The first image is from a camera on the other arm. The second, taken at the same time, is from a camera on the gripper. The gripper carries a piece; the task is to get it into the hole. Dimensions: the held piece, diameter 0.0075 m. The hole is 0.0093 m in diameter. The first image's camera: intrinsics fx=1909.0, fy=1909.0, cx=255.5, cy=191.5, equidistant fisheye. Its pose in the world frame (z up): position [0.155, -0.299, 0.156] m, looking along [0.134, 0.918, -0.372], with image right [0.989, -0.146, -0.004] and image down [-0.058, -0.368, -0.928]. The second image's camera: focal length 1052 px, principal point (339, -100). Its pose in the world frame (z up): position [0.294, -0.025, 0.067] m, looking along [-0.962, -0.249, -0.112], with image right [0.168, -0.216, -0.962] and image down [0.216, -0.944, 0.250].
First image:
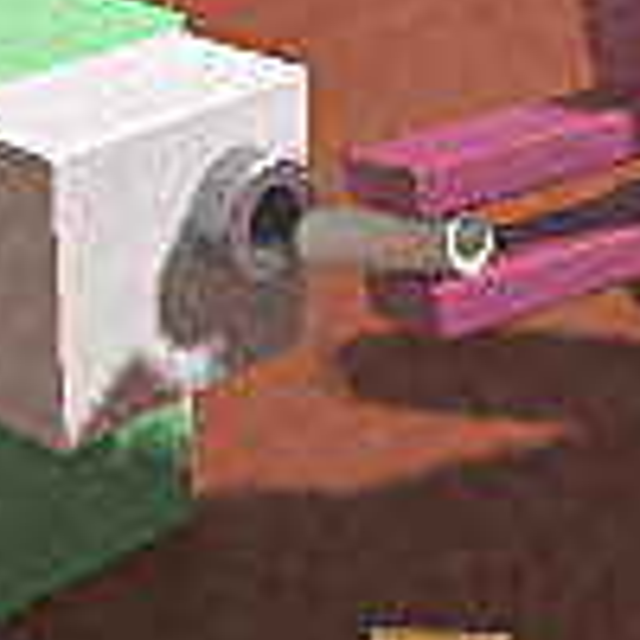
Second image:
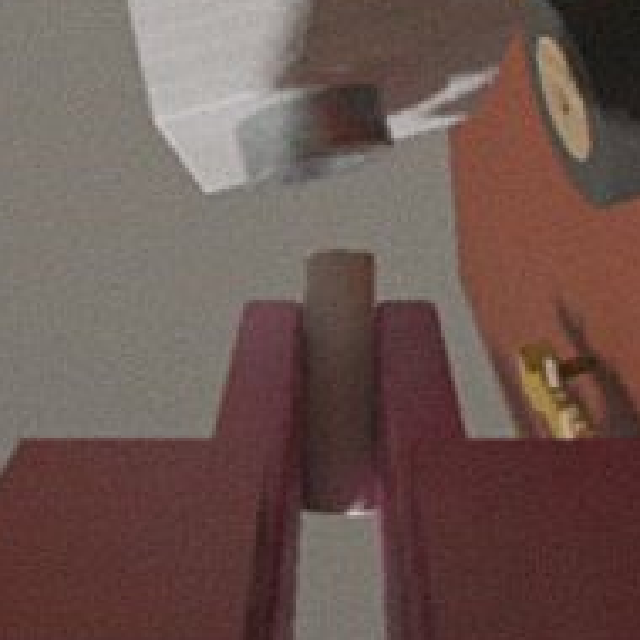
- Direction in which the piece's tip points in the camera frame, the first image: [-0.69, 0.01, 0.72]
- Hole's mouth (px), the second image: (322, 169)
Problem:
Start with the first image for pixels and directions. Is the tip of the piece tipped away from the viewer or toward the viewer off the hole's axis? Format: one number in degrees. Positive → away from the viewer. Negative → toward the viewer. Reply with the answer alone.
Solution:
9
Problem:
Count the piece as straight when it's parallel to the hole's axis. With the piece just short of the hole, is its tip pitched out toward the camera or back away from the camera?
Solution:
Back away from the camera
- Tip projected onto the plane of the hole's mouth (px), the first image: (265, 219)
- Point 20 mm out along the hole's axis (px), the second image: (375, 361)
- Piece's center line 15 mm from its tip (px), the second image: (339, 408)
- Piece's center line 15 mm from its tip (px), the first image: (410, 239)
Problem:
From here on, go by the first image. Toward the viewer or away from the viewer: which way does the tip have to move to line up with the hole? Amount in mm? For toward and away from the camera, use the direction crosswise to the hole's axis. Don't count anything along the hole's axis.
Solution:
1.6 mm away
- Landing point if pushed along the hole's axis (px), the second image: (317, 173)
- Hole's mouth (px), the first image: (274, 220)
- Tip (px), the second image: (339, 253)
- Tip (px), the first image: (318, 238)
